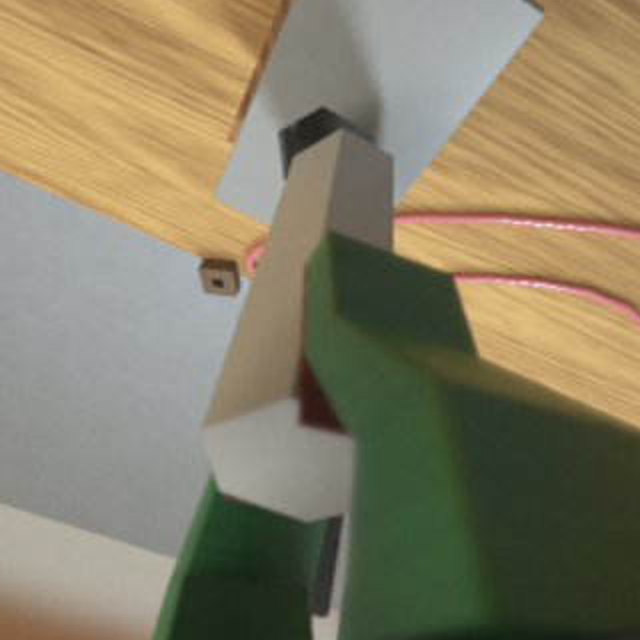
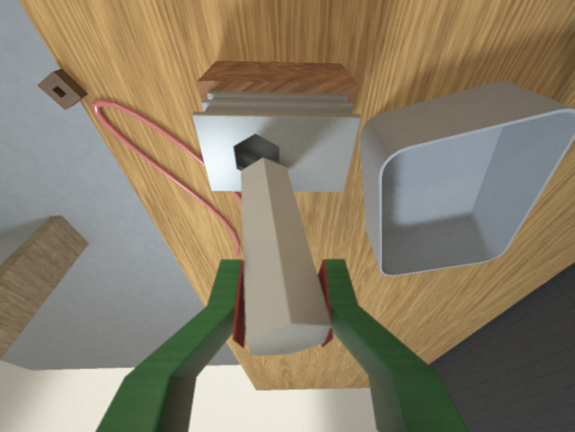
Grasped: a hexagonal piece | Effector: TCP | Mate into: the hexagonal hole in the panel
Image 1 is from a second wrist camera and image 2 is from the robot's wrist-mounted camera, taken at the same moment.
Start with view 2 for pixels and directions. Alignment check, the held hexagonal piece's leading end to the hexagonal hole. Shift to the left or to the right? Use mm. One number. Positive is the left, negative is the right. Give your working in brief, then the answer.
Tip at [264, 180], hexagonal hole at [257, 158]
Gap along the axis ≈ 14.2 mm
Pushed straight in, it lands at [266, 166]
Its miss has a component of 9.8 px to the right
Scale that way ≈ 1.68 px/mm
Offset = 9.8 / 1.68 = 5.8 mm
So: 5.8
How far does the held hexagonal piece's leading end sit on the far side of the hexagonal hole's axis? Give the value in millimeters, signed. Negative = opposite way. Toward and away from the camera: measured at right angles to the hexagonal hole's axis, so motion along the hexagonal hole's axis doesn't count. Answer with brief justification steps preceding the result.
View 2: tip at [264, 180], hexagonal hole at [257, 158]
View 1: tip at [344, 183], hexagonal hole at [326, 158]
Let g be the gap along the axis, d the offset away from view 2's camera, and s the offset to the right in view 2
s ≈ 5.8 mm
In view 2 it looks 11.1 mm out along the axis: 0.51 g + 0.86 d - 0.03 s = 11.1
In view 1 it looks 6.4 mm across the axis (right is positive): 0.94 d + 0.34 s = 6.4
Solving: g = 14.2 mm, d = 4.7 mm
So: 4.7
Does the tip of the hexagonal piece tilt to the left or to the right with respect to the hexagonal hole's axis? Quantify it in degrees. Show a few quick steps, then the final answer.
Tip at [264, 180]
50 mm back along its center line: [275, 251]
If it were straight, that would be at [258, 251]
The difference has a component of 17.4 px to the right
At about 2.42 px/mm, that's 17.4 / 2.42 = 7.2 mm
Its rear end leans asin(7.2 / 50) = 8° that way, so its tip points to the left
So: Left, 8°
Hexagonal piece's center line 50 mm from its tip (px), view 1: [325, 305]
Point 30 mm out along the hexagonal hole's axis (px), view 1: [304, 224]
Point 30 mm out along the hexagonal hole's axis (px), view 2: [252, 189]
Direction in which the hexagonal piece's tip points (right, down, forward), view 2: [-0.16, -0.70, 0.70]
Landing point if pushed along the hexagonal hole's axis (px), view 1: [351, 154]
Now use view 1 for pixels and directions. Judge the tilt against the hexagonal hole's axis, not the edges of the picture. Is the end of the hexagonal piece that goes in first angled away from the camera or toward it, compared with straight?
away
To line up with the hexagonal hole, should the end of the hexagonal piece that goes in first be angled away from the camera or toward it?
toward
